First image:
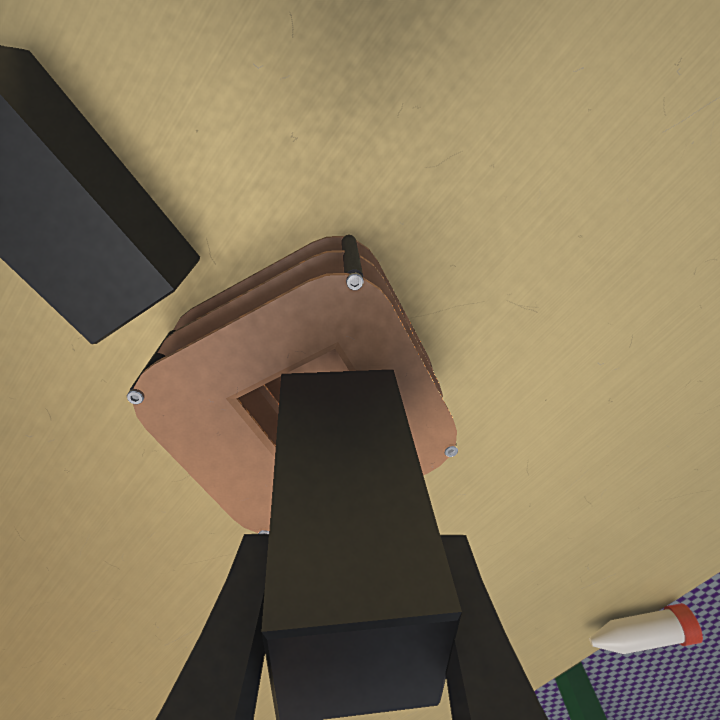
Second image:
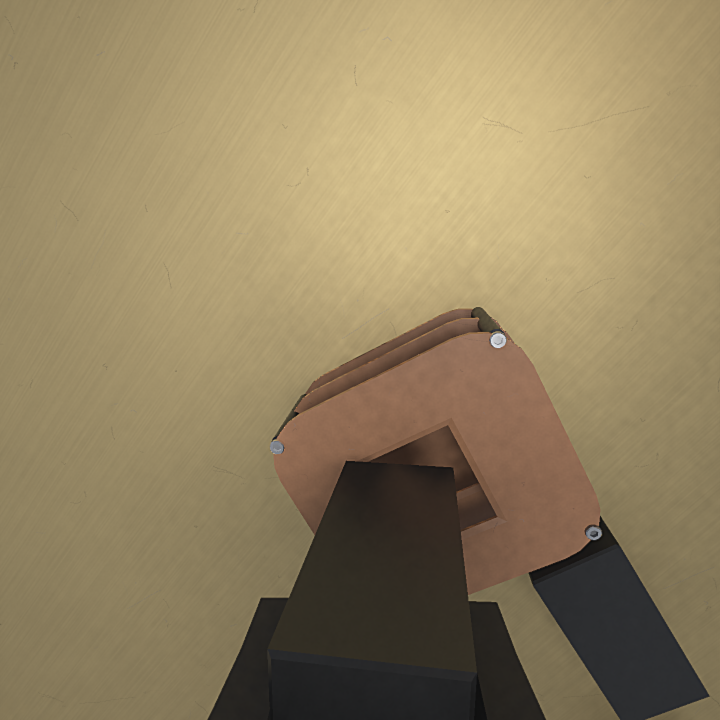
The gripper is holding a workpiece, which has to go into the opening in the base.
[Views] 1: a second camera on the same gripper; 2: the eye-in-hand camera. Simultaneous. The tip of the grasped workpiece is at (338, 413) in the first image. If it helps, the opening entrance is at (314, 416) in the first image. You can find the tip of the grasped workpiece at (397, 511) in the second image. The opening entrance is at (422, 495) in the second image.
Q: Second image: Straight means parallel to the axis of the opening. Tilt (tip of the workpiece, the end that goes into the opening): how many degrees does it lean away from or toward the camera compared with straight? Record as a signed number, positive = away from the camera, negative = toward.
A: 4°
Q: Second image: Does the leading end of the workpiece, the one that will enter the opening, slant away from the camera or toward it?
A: away
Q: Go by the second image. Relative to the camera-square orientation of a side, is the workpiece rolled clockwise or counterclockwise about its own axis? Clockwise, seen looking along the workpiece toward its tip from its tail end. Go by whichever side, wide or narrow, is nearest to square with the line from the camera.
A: Counterclockwise
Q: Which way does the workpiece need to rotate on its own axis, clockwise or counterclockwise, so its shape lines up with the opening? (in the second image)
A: Counterclockwise
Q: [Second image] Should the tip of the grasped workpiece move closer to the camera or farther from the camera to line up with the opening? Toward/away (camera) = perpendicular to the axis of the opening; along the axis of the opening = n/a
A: Closer
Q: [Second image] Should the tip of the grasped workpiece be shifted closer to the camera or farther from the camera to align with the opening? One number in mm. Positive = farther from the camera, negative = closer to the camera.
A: -3
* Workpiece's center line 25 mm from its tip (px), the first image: (344, 477)
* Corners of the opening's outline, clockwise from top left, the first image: (235, 400), (335, 350), (387, 432), (295, 474)
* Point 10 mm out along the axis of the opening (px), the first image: (313, 437)
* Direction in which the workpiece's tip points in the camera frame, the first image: [-0.11, -0.53, 0.84]
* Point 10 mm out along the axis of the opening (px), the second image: (423, 515)
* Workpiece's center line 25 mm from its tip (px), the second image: (391, 565)
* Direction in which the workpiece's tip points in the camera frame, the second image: [0.12, -0.19, 0.97]
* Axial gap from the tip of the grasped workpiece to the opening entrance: 4 mm
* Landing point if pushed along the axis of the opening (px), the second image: (398, 505)
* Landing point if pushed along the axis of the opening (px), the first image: (338, 406)
